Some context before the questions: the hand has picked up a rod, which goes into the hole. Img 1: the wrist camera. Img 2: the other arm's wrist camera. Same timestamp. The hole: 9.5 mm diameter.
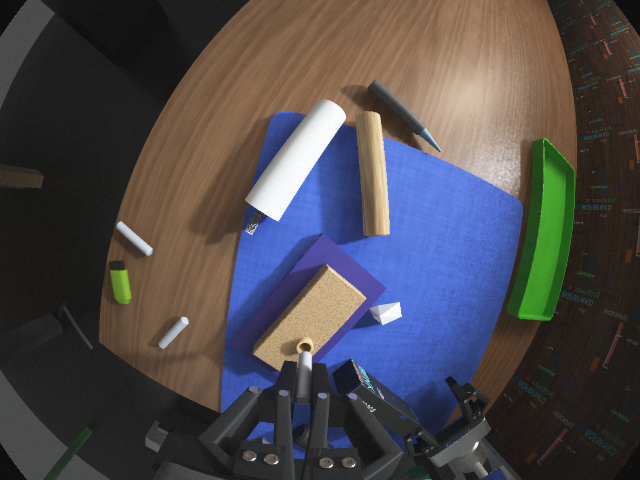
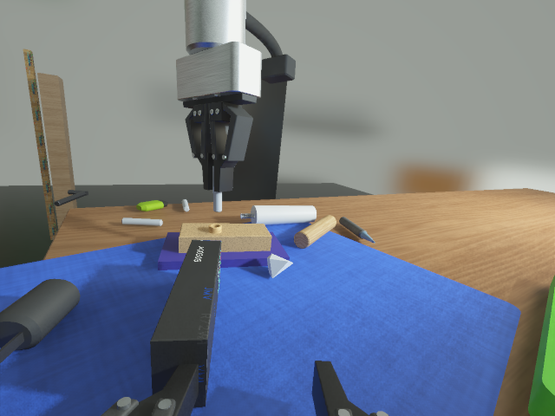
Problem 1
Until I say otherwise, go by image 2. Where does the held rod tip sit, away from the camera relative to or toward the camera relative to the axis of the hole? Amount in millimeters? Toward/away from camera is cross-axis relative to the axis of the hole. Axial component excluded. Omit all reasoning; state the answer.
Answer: Away, 2.2 mm
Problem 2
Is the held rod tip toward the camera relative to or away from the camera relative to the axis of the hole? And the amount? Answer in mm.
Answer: Away, 2.2 mm
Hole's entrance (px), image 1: (304, 348)
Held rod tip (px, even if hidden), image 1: (305, 355)
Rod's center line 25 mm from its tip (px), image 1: (304, 375)
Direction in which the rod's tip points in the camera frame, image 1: [-0.02, -0.07, 1.00]
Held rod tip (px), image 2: (217, 211)
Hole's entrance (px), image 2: (215, 225)
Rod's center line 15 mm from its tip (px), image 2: (217, 198)
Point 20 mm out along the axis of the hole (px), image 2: (215, 208)
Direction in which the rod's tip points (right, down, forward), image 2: [-0.04, 0.98, 0.21]
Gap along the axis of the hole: 15.6 mm
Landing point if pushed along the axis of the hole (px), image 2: (217, 225)
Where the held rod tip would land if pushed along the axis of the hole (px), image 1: (304, 345)
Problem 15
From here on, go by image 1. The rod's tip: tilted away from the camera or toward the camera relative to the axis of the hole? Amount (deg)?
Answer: Away, 1°
